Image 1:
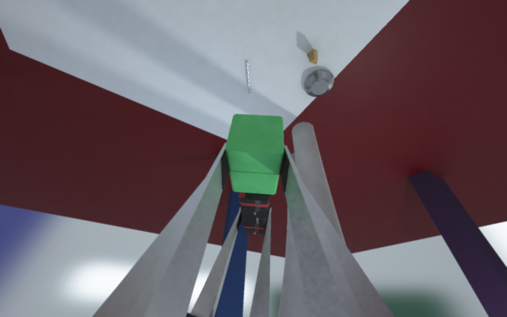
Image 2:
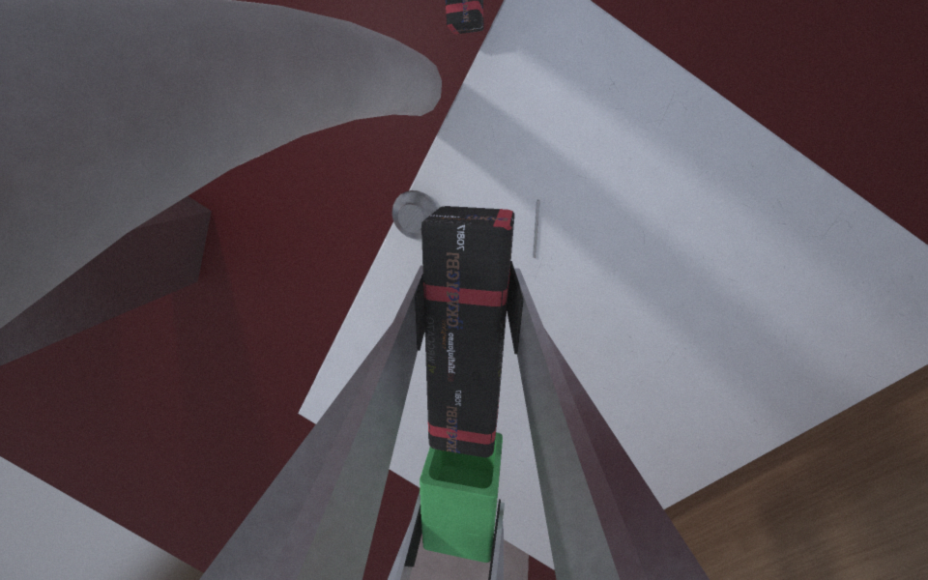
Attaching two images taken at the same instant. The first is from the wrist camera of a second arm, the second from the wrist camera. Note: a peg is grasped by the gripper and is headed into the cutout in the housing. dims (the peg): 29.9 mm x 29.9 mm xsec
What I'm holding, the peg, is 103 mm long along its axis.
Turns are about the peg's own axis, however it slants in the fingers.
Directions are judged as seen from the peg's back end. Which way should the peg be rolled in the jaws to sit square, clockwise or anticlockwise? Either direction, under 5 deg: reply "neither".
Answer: Anticlockwise

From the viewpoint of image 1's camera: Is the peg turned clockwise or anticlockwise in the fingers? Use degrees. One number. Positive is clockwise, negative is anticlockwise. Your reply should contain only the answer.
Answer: -8

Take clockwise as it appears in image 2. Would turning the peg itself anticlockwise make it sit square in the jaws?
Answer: Yes
